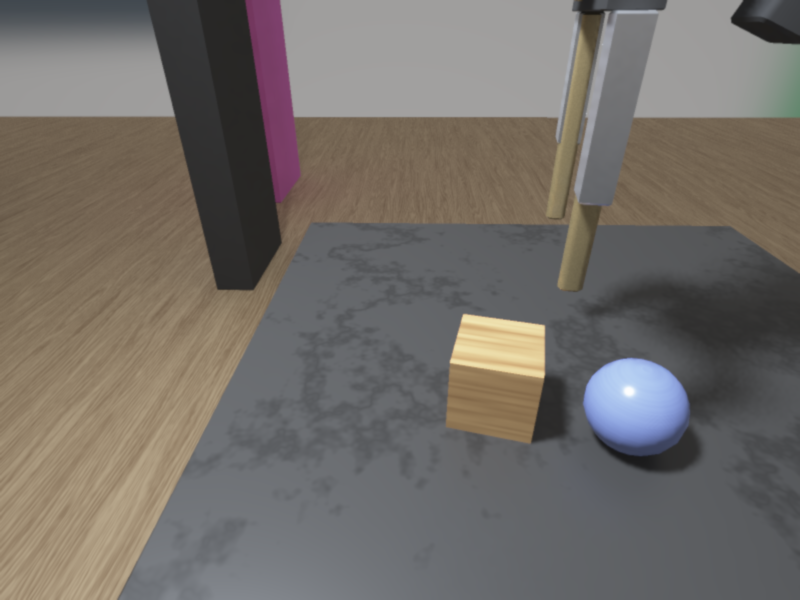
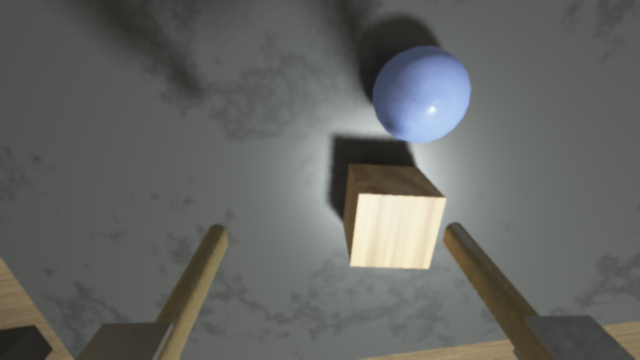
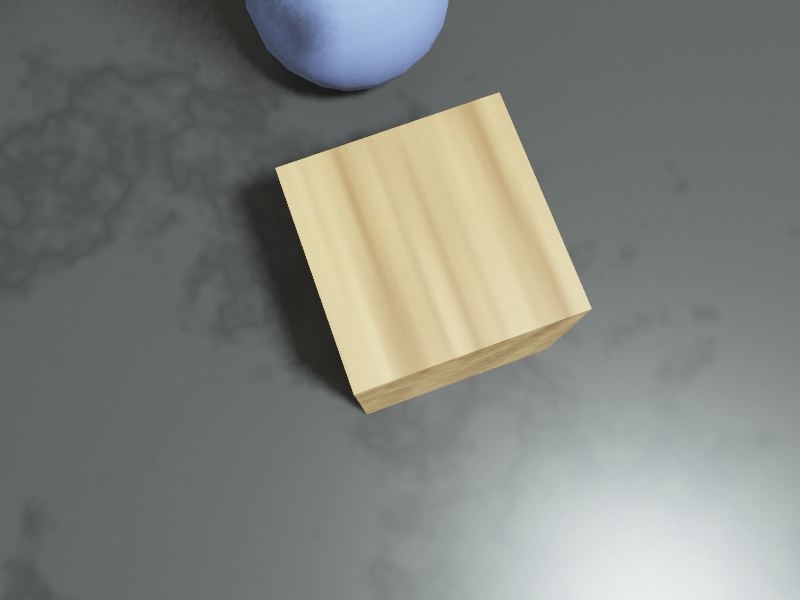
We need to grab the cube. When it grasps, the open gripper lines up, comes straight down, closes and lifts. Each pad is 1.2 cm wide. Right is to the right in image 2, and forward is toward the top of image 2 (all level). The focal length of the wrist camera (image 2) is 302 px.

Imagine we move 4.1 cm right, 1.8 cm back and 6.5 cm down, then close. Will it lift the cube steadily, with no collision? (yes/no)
yes

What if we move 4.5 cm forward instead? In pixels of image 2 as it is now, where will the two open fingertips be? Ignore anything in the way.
(213, 129) and (461, 129)

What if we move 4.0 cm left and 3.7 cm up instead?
(67, 304) and (364, 299)
